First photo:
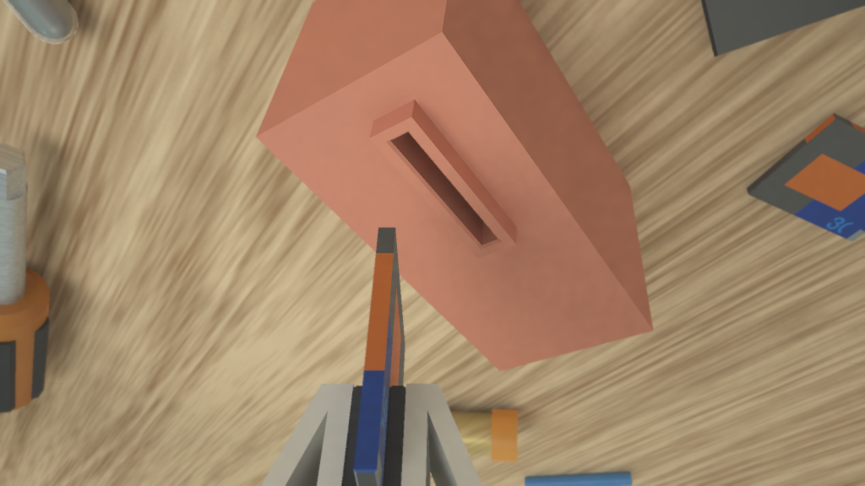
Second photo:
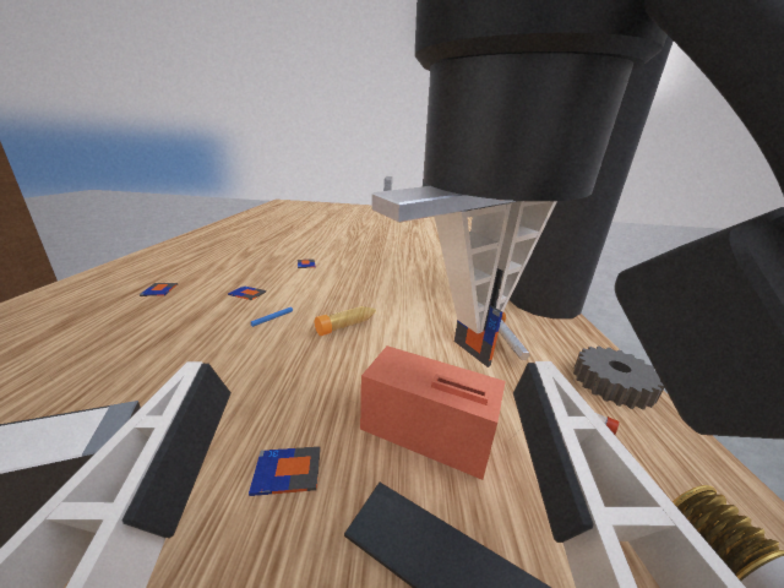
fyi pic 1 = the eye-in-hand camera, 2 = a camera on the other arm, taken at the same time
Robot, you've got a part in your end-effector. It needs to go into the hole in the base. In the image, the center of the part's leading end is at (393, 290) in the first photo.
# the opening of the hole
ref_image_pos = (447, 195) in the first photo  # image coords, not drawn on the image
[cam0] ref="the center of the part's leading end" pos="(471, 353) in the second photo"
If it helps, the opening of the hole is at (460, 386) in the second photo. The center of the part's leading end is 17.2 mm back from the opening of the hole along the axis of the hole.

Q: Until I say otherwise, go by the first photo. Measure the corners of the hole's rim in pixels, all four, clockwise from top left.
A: (390, 142), (407, 133), (498, 240), (481, 247)
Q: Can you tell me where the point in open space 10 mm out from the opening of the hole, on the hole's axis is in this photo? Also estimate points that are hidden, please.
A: (442, 244)
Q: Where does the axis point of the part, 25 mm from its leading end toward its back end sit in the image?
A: (380, 462)
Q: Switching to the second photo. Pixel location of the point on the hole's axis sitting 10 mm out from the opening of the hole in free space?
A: (463, 370)
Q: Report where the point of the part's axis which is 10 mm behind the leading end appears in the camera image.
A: (474, 338)
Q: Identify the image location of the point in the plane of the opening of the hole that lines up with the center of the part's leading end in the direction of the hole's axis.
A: (466, 380)
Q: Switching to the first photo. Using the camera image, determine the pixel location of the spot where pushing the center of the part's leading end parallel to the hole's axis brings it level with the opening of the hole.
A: (407, 202)
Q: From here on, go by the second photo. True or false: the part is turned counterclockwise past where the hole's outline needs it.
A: False
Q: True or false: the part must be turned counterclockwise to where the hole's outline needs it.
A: True
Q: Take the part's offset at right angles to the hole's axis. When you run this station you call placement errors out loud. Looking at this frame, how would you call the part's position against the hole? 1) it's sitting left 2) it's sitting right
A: 2
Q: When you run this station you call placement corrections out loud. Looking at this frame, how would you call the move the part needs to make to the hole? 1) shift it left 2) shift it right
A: 1
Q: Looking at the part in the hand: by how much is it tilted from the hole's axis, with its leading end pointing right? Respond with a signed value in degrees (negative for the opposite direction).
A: 0
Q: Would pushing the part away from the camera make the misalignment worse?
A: Yes
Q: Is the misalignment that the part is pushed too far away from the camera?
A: Yes
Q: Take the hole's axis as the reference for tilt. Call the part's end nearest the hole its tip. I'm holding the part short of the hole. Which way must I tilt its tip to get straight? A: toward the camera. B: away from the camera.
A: A
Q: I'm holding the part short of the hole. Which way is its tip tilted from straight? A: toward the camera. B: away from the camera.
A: B
